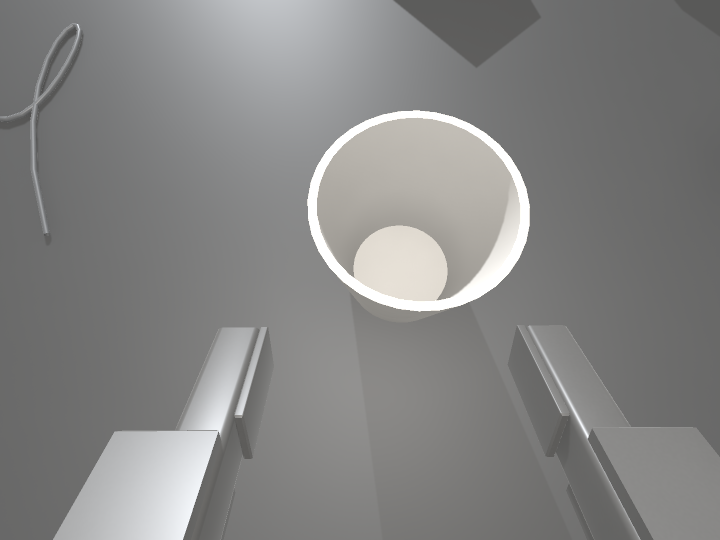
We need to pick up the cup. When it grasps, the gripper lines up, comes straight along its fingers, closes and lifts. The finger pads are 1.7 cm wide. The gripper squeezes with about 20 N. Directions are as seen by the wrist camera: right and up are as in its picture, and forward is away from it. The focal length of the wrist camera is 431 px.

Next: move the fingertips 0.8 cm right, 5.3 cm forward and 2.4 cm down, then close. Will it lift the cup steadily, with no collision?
No

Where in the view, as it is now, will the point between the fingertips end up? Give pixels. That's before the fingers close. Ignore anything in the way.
(400, 378)

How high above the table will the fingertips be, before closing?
3.0 cm

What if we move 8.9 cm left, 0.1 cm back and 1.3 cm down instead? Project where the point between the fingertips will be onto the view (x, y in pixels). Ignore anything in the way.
(115, 388)

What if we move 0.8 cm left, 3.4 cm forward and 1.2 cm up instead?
(365, 300)
